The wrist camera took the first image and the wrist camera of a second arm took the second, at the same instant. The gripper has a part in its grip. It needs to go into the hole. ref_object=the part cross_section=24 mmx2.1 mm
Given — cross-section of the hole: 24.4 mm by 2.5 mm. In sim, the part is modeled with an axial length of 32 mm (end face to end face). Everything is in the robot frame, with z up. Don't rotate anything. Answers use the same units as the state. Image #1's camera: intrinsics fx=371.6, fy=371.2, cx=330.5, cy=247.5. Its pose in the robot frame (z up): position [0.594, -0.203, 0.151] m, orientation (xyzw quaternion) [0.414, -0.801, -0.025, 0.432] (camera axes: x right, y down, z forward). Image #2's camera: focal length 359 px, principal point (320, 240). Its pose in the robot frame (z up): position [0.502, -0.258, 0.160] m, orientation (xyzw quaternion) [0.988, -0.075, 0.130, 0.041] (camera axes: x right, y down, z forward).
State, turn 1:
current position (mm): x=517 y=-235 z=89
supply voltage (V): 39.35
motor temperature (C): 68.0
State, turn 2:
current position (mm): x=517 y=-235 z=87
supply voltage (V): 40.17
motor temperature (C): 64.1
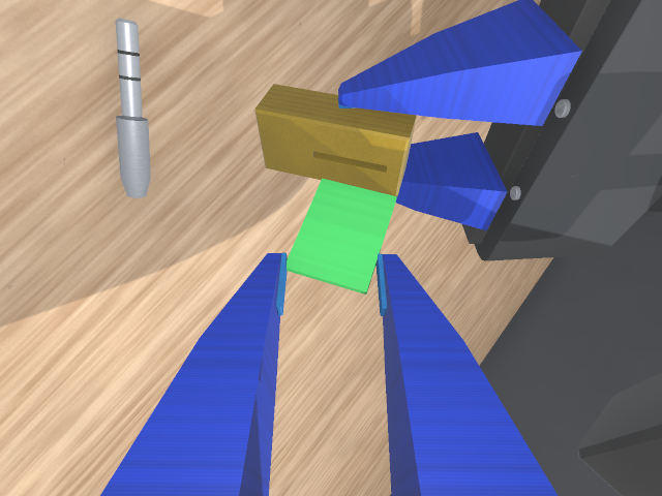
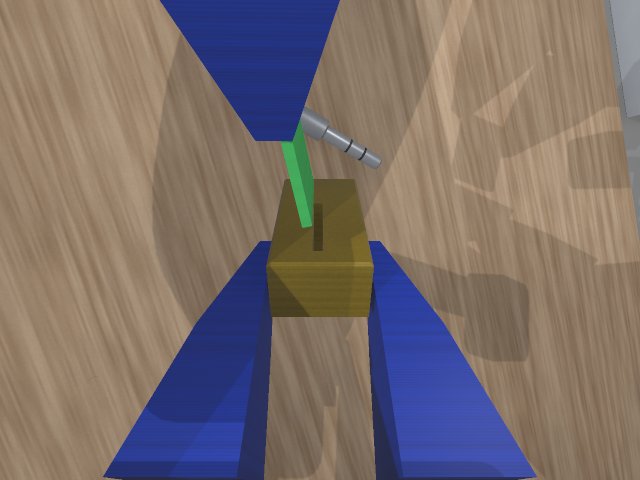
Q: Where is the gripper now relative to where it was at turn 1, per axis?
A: x=0 y=0 z=-2
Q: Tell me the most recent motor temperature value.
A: 64.1 C
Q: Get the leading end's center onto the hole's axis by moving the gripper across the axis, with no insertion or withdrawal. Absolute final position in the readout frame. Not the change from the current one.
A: x=521 y=-233 z=83
